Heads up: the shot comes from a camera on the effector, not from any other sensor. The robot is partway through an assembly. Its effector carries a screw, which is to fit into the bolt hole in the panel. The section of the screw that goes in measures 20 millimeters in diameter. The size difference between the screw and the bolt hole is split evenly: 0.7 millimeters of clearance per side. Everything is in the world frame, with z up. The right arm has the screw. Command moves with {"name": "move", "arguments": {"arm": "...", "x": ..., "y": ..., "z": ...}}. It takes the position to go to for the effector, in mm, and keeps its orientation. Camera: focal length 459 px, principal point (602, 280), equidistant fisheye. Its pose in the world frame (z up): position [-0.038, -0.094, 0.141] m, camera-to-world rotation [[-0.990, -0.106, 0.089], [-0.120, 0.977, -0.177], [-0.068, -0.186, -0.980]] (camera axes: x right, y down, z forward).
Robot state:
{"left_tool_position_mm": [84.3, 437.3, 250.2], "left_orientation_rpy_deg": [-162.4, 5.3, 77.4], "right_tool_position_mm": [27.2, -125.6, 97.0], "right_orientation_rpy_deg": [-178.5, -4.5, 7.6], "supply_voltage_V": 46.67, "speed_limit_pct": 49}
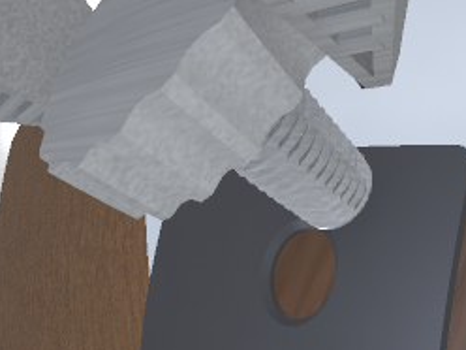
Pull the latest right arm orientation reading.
[-178.5, -4.5, 7.6]
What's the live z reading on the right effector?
97.0
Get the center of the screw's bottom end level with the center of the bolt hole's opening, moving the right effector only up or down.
{"name": "move", "arguments": {"arm": "right", "x": 27.2, "y": -125.6, "z": 95.6}}
